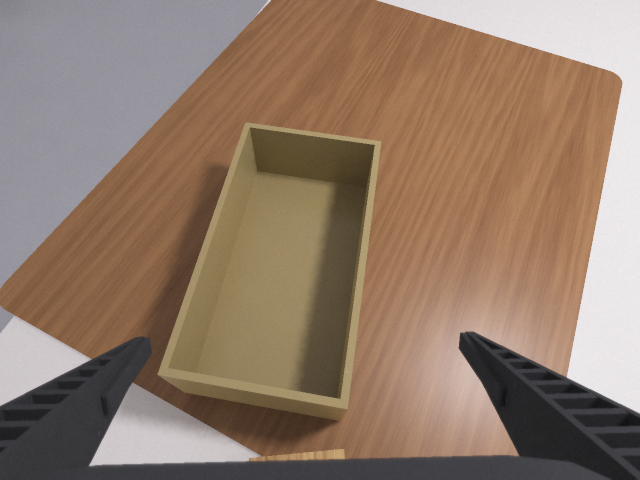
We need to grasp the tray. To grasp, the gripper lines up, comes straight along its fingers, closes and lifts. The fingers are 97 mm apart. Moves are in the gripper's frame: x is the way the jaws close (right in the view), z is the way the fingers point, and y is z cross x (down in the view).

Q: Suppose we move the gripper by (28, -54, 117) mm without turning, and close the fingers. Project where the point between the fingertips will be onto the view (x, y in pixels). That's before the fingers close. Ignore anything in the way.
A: (357, 146)

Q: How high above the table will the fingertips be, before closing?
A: 85 mm

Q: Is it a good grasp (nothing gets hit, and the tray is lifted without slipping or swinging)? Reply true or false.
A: false

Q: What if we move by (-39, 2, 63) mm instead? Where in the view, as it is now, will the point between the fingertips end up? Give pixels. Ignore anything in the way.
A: (222, 278)

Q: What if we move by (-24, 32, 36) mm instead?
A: (251, 368)

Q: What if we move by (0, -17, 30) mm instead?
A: (306, 261)

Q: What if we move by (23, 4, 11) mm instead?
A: (373, 336)

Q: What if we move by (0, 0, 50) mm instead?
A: (306, 284)

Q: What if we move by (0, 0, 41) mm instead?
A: (306, 292)

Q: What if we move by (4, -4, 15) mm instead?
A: (319, 309)

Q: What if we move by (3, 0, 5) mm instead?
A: (317, 334)
